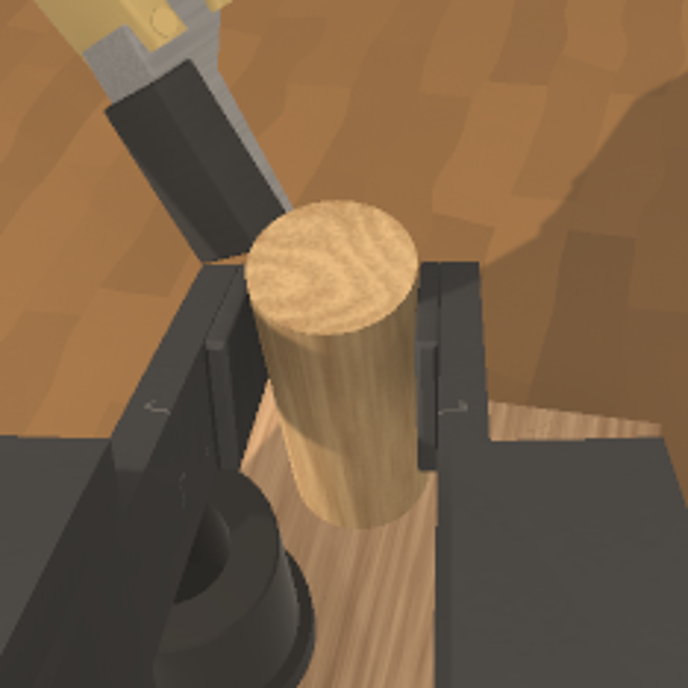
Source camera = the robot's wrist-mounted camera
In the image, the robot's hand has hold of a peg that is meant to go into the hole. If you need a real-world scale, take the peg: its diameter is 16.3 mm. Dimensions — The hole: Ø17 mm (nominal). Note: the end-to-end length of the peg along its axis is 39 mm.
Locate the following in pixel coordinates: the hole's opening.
[165, 547]
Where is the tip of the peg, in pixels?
[361, 469]
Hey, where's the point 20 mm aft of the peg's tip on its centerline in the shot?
[347, 378]
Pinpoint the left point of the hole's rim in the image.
[102, 562]
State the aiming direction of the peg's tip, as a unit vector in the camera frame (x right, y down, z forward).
[0.00, 0.66, 0.75]
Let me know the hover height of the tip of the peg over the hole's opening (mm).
9.8
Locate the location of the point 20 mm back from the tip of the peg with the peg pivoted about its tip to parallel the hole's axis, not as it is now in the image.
[348, 368]
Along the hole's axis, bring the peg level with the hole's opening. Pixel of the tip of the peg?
[366, 510]
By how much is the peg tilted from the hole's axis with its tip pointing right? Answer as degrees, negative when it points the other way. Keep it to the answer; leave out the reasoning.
+1
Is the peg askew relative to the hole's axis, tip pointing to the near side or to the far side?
Far side
